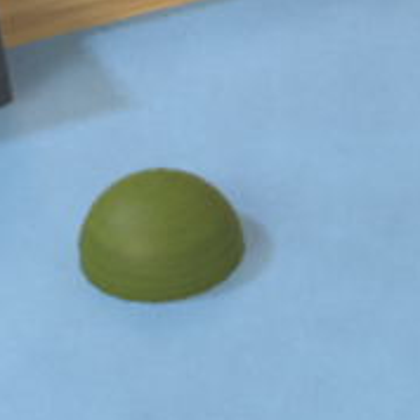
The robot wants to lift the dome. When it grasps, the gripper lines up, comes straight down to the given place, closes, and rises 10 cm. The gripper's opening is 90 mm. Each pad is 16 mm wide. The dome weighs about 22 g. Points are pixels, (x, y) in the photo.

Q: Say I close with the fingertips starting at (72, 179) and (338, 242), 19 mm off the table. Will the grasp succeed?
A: No.
